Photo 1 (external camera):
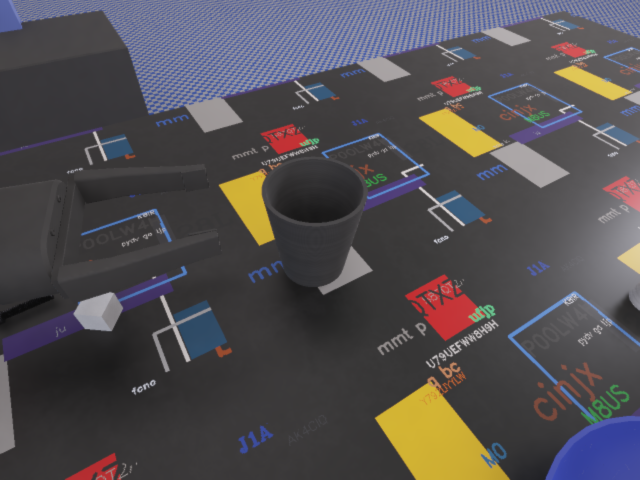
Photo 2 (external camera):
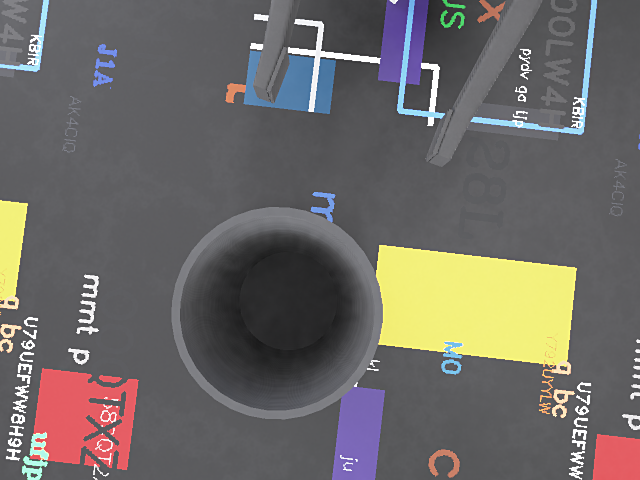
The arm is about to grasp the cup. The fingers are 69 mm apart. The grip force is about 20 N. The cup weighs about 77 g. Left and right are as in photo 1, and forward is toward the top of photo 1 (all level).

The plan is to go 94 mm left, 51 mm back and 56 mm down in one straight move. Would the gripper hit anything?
No.
